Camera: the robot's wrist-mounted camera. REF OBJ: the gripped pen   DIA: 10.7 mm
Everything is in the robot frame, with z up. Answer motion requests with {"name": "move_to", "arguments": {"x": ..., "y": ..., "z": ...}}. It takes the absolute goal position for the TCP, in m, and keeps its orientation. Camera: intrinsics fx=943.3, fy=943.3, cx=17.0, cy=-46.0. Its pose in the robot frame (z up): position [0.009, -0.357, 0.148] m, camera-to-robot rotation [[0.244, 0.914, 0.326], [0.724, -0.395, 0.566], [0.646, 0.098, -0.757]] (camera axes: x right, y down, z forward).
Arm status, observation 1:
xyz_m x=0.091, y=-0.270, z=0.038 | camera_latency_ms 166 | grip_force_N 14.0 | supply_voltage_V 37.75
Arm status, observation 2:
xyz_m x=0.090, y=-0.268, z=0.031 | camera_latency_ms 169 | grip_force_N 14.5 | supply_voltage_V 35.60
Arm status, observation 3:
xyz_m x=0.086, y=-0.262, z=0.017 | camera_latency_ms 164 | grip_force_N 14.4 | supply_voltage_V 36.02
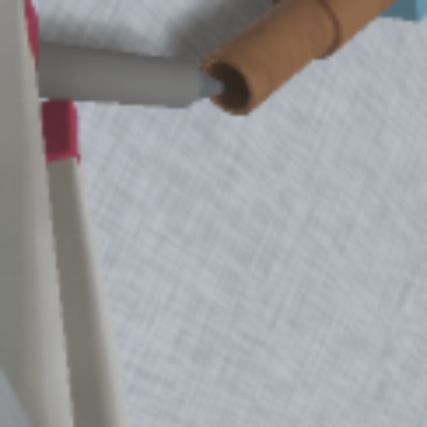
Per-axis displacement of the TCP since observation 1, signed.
x=-0.005, y=0.008, z=-0.021
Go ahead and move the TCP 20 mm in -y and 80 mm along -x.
{"name": "move_to", "arguments": {"x": 0.006, "y": -0.282, "z": 0.017}}
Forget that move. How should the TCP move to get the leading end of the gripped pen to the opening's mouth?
{"name": "move_to", "arguments": {"x": 0.086, "y": -0.262, "z": 0.016}}
